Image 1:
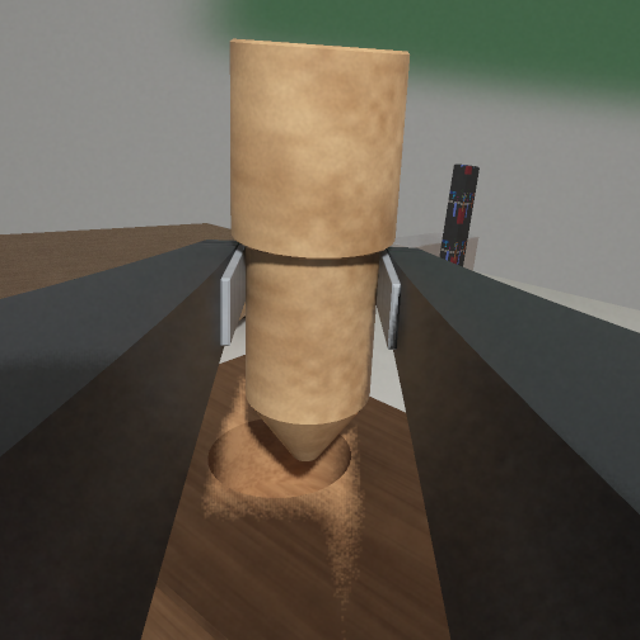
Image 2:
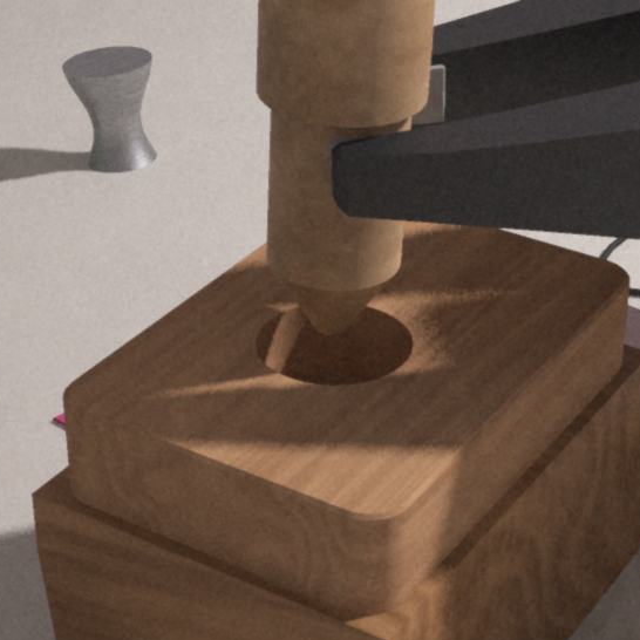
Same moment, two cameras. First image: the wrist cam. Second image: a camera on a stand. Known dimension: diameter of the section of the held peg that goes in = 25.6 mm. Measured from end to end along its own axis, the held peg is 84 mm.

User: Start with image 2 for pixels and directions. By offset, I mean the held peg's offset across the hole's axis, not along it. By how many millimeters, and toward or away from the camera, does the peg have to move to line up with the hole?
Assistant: 5.3 mm toward the camera.
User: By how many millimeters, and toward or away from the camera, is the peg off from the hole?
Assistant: 5.3 mm away from the camera.
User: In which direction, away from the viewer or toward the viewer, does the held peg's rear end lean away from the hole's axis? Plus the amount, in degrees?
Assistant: 0°
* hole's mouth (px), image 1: (280, 453)
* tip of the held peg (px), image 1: (305, 453)
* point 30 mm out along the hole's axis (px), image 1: (284, 323)
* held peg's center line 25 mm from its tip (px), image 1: (309, 348)
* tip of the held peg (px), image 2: (329, 326)
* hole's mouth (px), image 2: (334, 342)
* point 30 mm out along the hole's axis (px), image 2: (335, 203)
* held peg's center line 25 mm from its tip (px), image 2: (335, 212)
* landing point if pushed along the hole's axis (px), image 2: (329, 328)
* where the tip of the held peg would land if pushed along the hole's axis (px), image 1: (305, 454)
